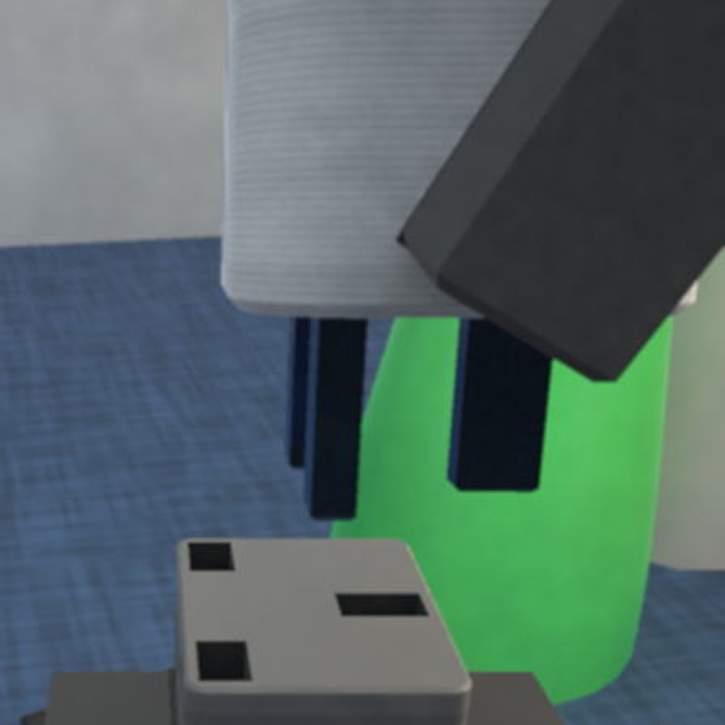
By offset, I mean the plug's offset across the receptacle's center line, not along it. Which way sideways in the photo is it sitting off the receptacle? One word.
right
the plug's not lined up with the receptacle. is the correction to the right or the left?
to the left
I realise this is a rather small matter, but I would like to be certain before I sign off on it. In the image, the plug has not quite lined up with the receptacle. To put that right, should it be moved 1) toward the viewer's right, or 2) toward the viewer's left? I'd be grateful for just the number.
2
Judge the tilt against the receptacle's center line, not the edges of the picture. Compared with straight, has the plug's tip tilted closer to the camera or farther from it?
Closer to the camera.
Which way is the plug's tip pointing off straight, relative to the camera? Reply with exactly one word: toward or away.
toward
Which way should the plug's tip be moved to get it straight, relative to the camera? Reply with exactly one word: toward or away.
away
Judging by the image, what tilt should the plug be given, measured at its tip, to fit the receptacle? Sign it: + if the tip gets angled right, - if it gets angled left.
-2°
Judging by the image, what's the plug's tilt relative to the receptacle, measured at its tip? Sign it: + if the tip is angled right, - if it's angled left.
2°
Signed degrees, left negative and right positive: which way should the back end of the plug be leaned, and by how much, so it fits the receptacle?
+2°
